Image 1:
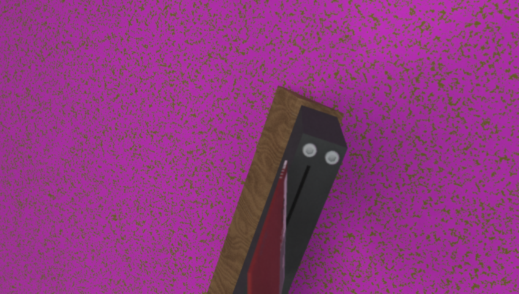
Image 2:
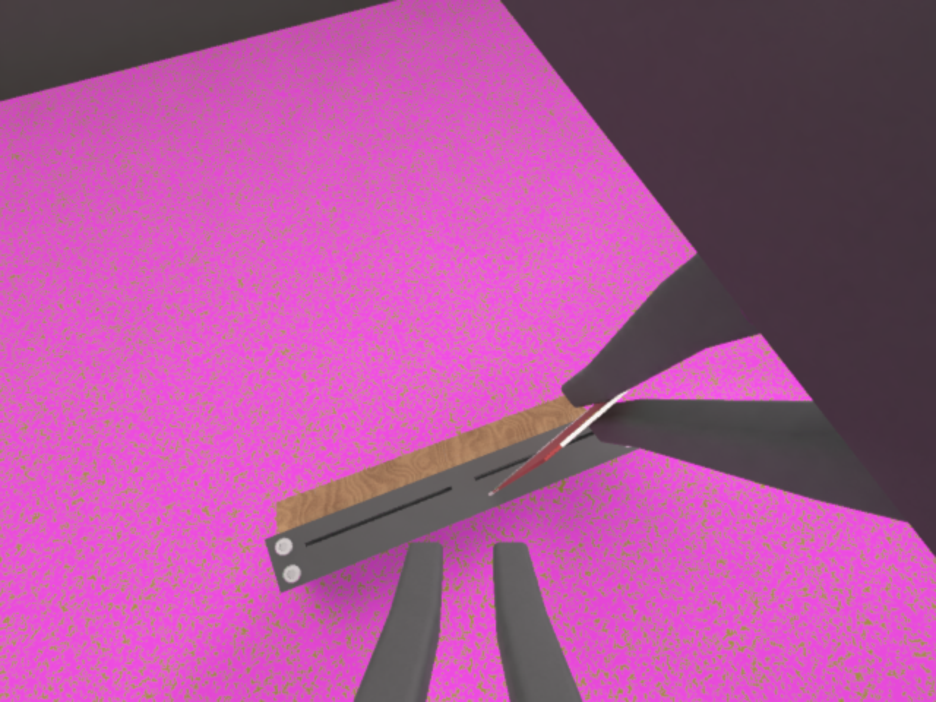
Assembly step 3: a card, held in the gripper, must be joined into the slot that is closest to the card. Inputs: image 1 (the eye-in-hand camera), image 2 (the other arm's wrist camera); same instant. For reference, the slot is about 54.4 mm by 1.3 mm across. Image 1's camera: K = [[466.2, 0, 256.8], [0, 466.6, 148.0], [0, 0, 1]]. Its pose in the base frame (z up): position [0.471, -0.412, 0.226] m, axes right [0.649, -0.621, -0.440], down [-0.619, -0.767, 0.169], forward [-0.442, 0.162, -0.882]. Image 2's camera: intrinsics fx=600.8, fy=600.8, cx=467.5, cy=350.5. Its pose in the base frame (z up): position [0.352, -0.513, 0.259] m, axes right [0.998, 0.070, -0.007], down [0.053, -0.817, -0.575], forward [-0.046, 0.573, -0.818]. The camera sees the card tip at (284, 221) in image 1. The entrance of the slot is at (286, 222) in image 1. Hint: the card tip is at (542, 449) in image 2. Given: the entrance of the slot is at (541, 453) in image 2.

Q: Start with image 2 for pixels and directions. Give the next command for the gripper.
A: Swing the card's tail end 5 degrees toward the bottom of the picture, pivoting on its tip. Twist it 18 degrees clockwise, as seen from its tail end. Move the card 1.2 mm toward the bottom of the picture and 0.7 mm toward the viewer. Then push it straight in.
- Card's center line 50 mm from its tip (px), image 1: (268, 288)
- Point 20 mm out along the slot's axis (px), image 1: (286, 246)
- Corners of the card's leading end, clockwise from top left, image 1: (285, 163), (287, 163), (284, 274), (282, 274)
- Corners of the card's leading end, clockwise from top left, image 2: (490, 491), (590, 407), (591, 409), (492, 493)
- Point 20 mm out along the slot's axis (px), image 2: (556, 449)
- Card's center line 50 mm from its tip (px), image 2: (582, 421)
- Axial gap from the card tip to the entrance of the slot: 1.1 mm
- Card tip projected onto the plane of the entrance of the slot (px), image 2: (542, 449)
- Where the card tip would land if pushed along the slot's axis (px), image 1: (284, 220)

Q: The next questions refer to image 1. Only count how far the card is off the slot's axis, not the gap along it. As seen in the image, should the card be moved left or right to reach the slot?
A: Right

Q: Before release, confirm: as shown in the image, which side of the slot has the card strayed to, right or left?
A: Left
